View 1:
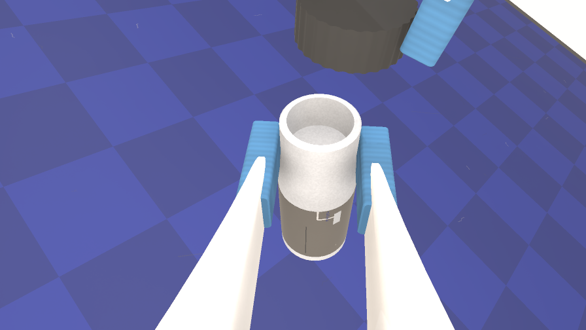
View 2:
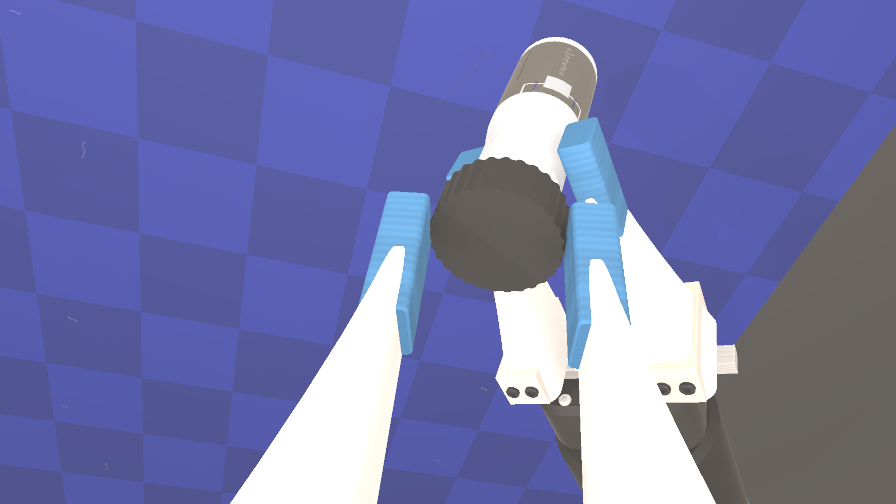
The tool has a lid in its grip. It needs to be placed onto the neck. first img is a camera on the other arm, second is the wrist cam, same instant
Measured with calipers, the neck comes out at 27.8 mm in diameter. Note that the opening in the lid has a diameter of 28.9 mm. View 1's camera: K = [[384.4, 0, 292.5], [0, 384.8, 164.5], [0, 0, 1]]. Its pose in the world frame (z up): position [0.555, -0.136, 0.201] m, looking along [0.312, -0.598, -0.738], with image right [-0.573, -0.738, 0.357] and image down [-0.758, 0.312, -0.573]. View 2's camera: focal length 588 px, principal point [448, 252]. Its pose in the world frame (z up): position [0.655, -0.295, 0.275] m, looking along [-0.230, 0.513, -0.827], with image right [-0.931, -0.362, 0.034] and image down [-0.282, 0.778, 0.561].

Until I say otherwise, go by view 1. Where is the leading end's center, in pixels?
[349, 38]
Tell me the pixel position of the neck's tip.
[320, 120]
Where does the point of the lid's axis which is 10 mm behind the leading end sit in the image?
[355, 7]
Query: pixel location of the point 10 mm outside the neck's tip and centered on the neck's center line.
[321, 97]
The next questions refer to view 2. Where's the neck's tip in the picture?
[513, 191]
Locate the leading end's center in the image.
[504, 211]
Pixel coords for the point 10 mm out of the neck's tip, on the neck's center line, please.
[506, 211]
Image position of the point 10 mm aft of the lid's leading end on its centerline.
[497, 236]
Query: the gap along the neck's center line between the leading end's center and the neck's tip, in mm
24.6
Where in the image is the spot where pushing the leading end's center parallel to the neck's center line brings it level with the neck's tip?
[523, 158]
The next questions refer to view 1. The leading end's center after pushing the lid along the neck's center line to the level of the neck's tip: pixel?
[342, 100]
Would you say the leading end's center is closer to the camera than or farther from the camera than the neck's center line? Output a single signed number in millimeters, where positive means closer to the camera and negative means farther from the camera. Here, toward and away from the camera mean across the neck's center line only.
-10.5
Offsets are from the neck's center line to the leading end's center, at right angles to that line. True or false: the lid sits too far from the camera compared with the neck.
True
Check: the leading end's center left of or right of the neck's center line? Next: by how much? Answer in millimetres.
7.0 mm right
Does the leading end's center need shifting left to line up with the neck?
yes
